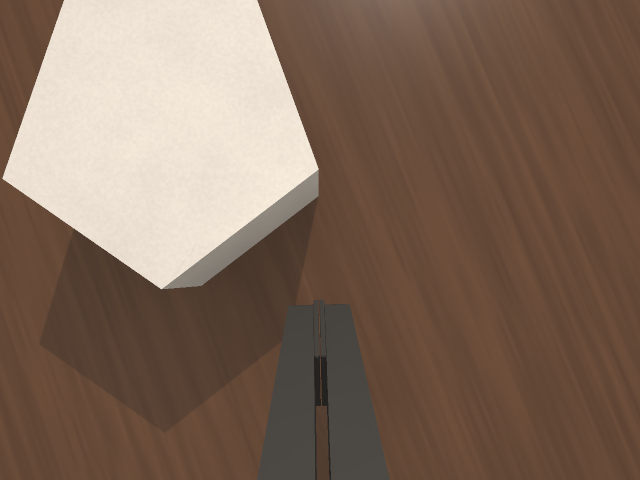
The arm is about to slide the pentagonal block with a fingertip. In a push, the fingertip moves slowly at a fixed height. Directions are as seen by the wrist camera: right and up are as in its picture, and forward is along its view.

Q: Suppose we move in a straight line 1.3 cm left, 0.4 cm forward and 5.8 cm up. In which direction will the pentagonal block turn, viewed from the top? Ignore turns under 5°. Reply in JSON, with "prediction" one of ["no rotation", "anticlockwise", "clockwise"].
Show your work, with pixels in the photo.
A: The push goes from (319, 325) to (262, 61).
In the photo, it goes mostly up.
The center of mass is at (182, 145). Projected to the push's height, it's at (178, 141).
The push's line passes right of the center of mass.
Pushing up, right of the center of mass, turns it counterclockwise.
Answer: {"prediction": "anticlockwise"}
